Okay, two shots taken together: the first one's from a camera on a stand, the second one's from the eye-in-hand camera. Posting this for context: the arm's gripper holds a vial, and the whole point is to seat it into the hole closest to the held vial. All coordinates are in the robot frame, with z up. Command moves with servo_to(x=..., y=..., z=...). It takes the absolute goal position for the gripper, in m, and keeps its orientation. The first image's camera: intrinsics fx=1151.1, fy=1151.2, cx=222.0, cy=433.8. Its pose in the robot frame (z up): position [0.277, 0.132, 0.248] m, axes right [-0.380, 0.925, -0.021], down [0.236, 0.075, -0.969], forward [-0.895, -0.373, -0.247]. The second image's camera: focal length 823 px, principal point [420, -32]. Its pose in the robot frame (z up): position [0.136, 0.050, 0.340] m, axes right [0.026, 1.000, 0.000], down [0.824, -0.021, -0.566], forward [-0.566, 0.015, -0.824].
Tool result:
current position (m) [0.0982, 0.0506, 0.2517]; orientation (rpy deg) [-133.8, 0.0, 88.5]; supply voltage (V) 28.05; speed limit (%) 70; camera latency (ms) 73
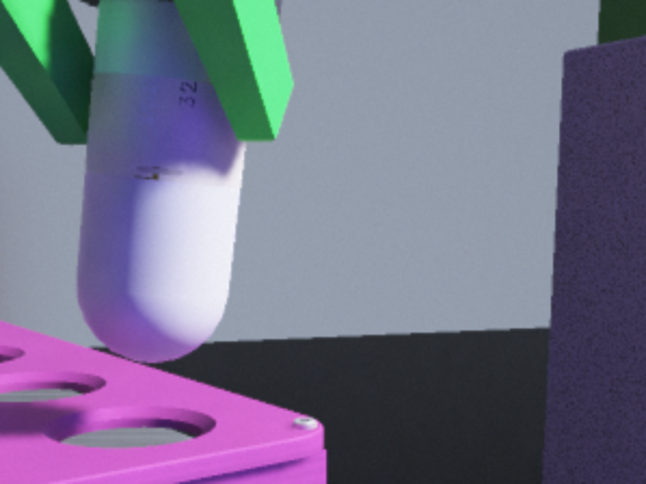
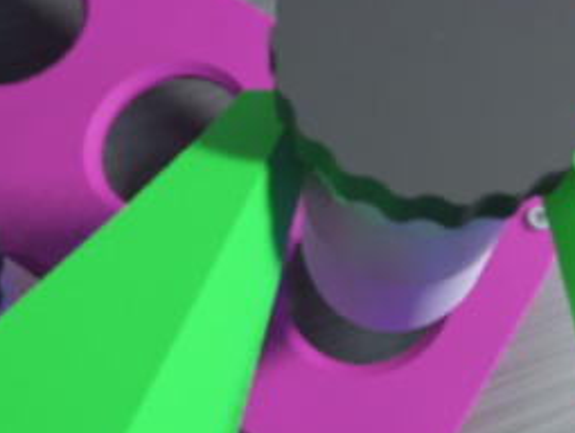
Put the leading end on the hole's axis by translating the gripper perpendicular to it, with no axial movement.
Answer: servo_to(x=0.0969, y=0.0464, z=0.2517)

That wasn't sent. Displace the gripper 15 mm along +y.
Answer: servo_to(x=0.0982, y=0.0656, z=0.2517)
